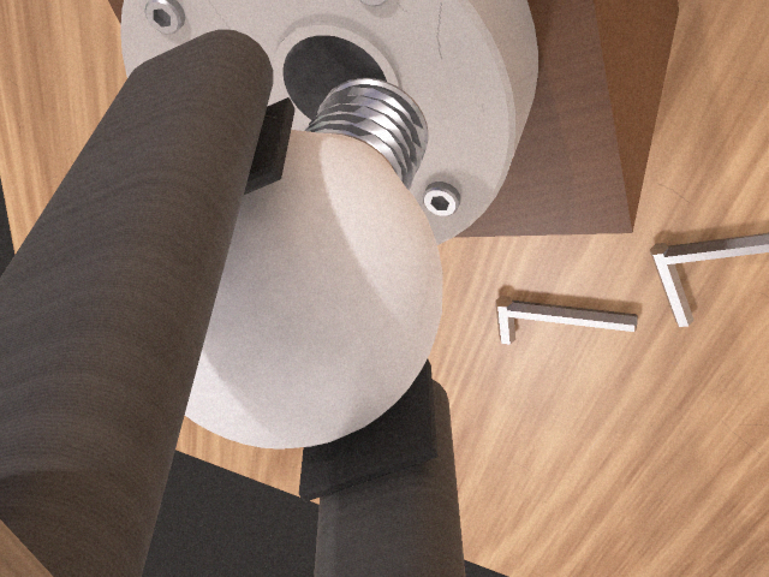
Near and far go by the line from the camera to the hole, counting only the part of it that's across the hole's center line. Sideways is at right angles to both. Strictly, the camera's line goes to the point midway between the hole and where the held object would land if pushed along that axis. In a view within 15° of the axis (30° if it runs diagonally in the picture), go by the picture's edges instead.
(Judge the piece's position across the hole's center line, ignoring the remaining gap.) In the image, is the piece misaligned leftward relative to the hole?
No
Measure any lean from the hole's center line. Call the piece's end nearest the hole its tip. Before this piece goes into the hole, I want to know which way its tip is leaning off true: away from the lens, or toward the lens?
Away from the lens
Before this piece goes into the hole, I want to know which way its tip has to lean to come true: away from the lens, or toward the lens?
Toward the lens
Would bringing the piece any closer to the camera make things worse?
Yes
